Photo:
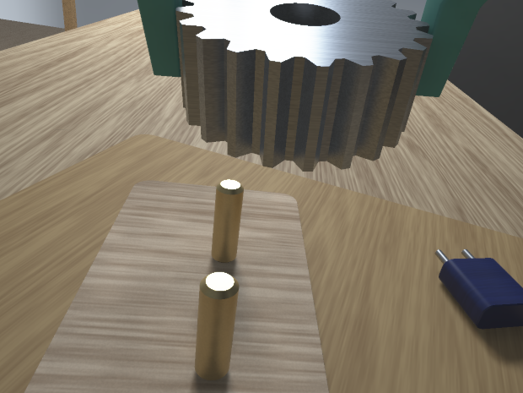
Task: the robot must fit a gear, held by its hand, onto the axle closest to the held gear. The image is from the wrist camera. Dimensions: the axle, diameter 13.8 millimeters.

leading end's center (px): x=295, y=105
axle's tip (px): x=219, y=281
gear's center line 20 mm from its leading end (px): x=304, y=20
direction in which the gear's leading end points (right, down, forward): [-0.08, 0.76, 0.64]
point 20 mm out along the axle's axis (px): x=224, y=234
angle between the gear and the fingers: 0°
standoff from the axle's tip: 71 mm
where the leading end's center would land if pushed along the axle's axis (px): x=260, y=319
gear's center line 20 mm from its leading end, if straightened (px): x=309, y=17
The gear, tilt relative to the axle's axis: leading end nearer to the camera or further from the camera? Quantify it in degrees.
further, 11°
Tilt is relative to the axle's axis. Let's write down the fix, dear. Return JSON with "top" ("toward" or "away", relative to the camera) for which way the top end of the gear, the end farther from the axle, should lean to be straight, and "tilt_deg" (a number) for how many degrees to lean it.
{"top": "away", "tilt_deg": 11}
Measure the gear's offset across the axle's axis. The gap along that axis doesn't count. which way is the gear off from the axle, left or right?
right
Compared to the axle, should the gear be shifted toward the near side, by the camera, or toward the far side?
Toward the far side, 16 mm.
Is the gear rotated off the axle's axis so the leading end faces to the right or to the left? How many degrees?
right, 3°
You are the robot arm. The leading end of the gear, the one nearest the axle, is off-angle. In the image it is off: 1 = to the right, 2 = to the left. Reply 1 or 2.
1
